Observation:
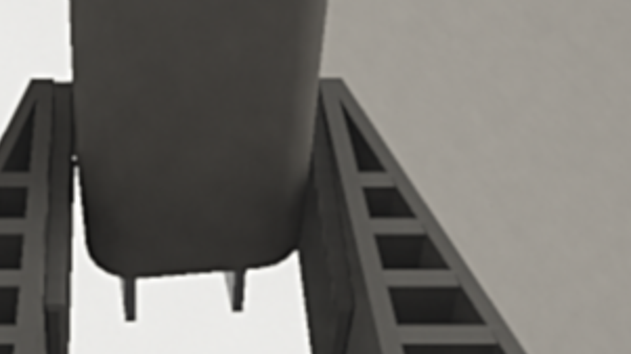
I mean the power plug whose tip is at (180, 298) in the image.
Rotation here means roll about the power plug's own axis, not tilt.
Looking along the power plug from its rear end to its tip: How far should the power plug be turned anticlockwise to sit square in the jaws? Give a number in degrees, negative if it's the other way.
-6
